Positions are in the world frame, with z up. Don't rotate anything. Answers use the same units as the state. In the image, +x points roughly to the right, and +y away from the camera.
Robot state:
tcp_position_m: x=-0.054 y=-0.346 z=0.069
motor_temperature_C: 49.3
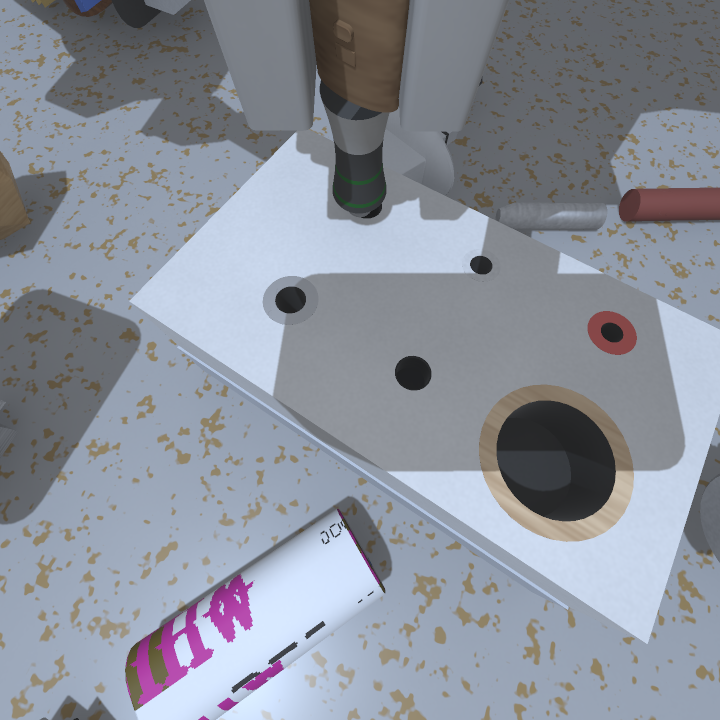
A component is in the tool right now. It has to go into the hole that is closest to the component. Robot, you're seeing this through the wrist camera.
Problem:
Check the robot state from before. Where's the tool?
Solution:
x=-0.054 y=-0.346 z=0.069

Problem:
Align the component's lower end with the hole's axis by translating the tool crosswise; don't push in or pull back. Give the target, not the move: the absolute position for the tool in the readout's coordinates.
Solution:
x=-0.052 y=-0.345 z=0.069

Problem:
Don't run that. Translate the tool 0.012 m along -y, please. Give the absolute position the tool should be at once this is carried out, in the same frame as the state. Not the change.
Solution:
x=-0.054 y=-0.358 z=0.069
